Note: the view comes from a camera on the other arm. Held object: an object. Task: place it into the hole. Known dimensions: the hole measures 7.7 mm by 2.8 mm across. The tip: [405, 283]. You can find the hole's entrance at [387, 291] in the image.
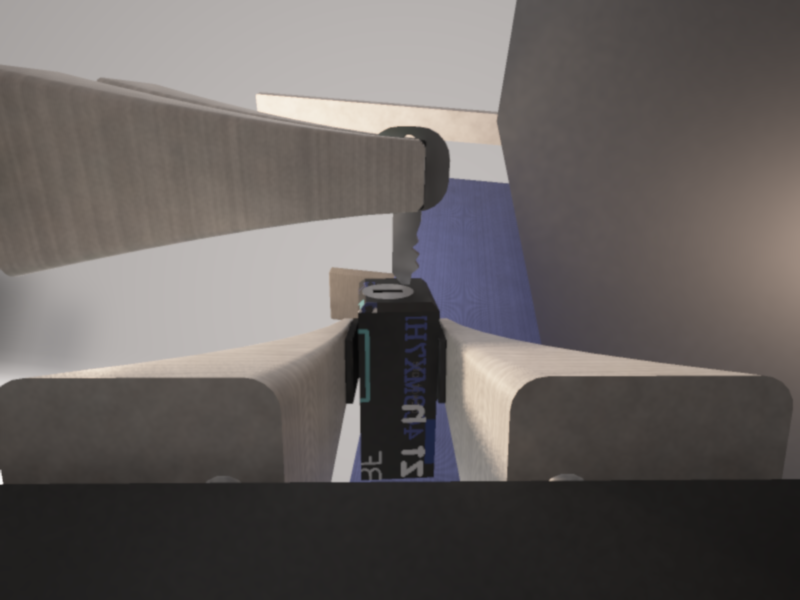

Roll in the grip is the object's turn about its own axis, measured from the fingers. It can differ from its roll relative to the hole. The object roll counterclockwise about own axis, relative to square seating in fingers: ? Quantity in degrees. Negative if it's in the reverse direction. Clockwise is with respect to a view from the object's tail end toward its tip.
0

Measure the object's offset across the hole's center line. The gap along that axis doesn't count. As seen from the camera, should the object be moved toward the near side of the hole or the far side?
near

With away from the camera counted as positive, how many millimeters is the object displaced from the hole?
4.2 mm

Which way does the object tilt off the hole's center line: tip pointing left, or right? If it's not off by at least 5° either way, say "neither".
neither

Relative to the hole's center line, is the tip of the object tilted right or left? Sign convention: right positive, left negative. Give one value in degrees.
-1
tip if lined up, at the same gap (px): [387, 287]
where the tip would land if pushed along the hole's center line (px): [405, 286]
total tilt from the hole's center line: 3°
